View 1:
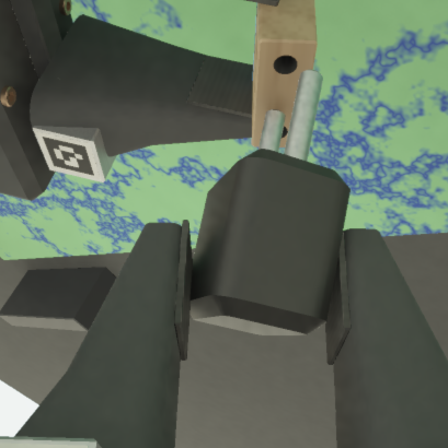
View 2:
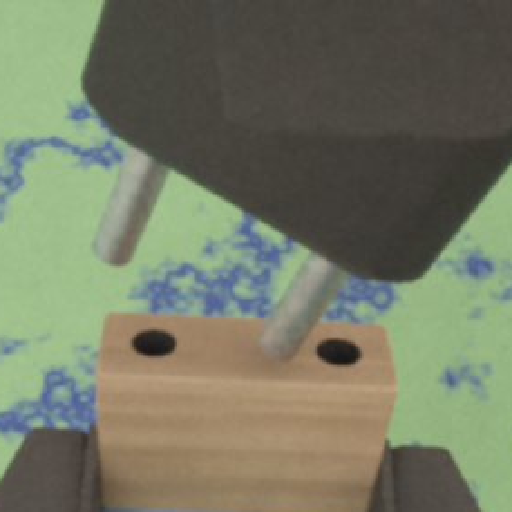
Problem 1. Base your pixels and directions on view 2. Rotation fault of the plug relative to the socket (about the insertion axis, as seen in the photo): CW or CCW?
CW
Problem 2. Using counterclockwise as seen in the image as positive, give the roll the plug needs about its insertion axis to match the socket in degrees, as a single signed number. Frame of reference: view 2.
18
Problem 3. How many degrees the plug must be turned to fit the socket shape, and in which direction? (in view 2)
18° counterclockwise
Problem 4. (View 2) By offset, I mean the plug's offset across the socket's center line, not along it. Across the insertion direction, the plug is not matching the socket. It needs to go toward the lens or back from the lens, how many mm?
Toward the lens, 1.6 mm.
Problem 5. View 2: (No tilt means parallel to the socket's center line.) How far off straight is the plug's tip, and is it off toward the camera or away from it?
10°, away from the camera
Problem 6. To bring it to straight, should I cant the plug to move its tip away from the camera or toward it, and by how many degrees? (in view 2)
Tip toward the camera, 10°
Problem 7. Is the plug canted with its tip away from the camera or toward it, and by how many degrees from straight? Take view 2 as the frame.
Tip away from the camera, 10°
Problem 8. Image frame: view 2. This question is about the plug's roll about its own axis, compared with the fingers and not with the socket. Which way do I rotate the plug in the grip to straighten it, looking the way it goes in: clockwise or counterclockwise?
counterclockwise
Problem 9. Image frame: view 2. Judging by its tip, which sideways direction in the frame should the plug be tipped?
Right
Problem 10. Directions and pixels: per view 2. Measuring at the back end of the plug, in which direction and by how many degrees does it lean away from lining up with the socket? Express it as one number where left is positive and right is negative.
-19°
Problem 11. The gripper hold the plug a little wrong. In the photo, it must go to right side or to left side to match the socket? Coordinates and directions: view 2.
Right side
